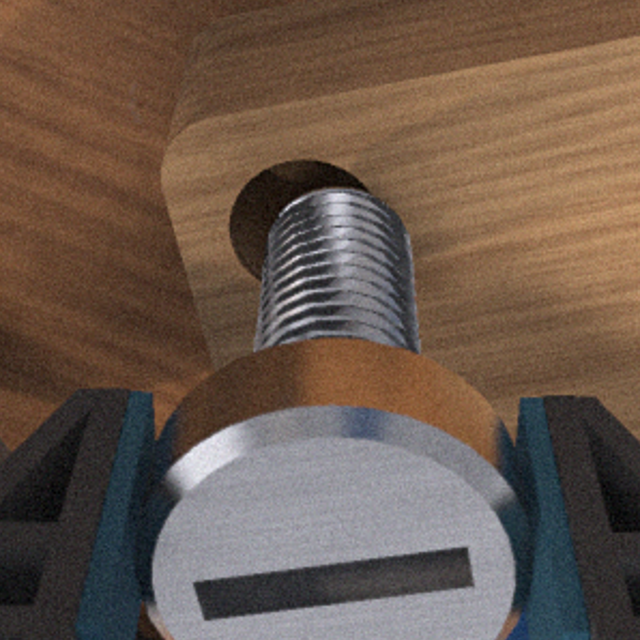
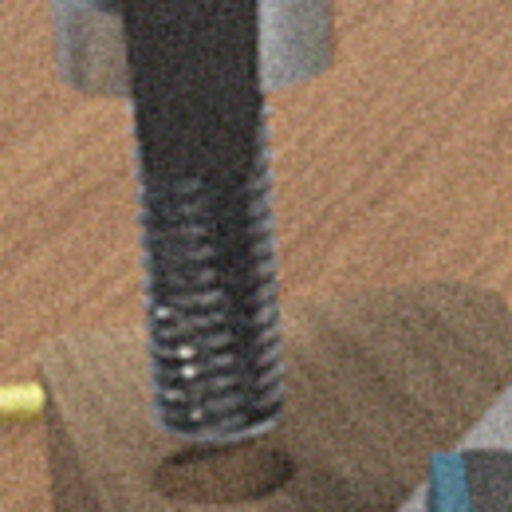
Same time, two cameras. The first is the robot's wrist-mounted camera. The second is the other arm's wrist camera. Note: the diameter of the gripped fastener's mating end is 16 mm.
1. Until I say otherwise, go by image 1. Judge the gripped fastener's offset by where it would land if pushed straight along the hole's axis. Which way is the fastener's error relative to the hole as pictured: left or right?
Right
